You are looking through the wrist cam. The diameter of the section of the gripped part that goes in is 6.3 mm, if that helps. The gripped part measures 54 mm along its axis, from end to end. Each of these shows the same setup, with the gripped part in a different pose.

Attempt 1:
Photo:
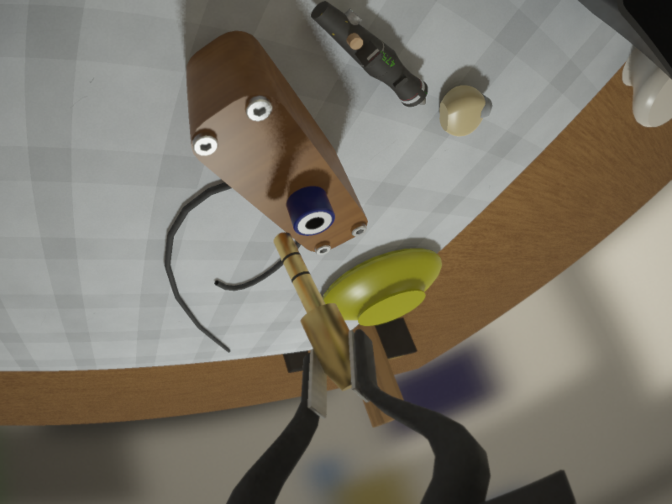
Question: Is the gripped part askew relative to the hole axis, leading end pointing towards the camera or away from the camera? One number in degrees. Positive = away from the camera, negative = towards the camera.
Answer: -3
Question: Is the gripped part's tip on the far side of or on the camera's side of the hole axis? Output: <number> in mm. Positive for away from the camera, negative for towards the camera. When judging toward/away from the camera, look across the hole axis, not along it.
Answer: 0
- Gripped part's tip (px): [281, 236]
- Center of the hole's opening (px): [314, 223]
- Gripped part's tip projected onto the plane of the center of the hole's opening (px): [280, 235]

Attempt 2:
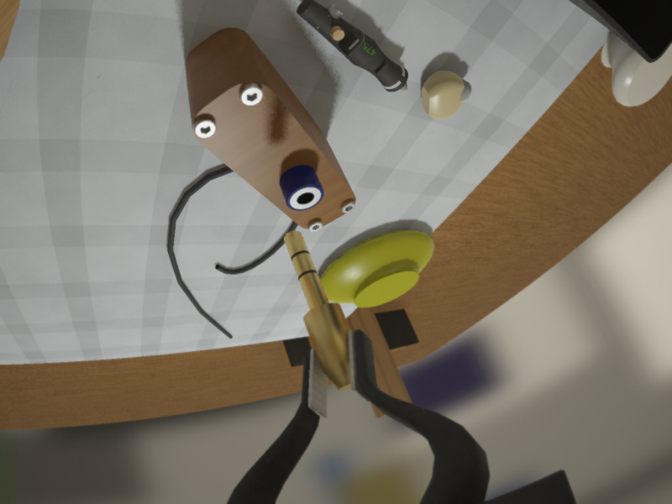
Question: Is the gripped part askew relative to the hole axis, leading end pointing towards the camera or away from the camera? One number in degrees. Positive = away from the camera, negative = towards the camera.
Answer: 0
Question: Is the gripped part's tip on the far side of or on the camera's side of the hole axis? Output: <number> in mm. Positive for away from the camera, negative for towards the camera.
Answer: -3
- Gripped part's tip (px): [292, 234]
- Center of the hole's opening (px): [305, 198]
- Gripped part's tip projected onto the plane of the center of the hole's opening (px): [280, 201]
